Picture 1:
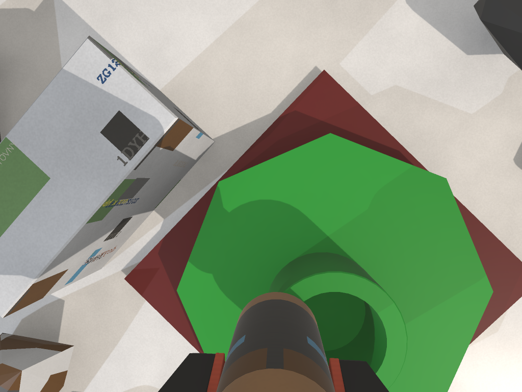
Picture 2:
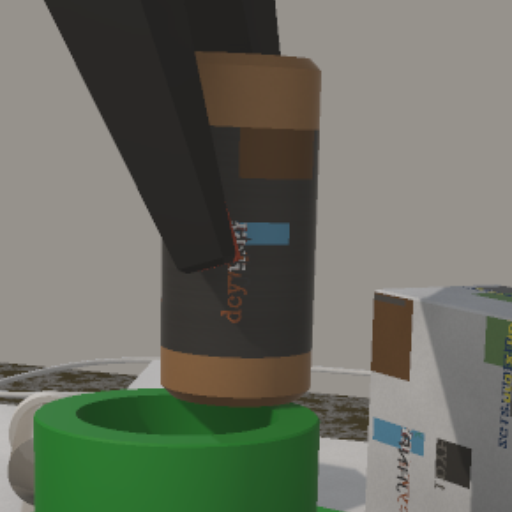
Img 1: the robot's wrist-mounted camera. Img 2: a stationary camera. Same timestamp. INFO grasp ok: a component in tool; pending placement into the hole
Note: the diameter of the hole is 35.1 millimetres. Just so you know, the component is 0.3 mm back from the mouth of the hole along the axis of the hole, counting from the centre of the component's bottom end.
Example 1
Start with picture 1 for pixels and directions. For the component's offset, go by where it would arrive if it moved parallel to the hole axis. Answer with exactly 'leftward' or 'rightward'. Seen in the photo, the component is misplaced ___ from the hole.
leftward

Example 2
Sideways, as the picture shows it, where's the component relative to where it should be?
Too far left

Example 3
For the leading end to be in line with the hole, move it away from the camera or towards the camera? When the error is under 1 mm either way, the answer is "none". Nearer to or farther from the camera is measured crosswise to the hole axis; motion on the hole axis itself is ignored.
Away

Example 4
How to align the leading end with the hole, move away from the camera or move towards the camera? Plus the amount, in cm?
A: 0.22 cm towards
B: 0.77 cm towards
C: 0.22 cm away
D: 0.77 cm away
D
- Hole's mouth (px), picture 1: [334, 342]
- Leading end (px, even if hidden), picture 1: [276, 329]
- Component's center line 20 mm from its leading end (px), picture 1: [276, 360]
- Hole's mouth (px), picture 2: [178, 413]
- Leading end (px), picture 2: [235, 394]
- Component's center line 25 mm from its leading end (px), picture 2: [238, 259]
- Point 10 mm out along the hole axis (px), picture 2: [179, 356]
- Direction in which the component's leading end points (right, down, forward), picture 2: [-0.05, 0.97, 0.23]
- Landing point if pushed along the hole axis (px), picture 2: [235, 396]
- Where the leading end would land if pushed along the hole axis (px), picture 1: [276, 329]

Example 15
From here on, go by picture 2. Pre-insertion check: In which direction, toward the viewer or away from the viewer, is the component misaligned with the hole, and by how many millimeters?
Away from the viewer, 17.6 mm
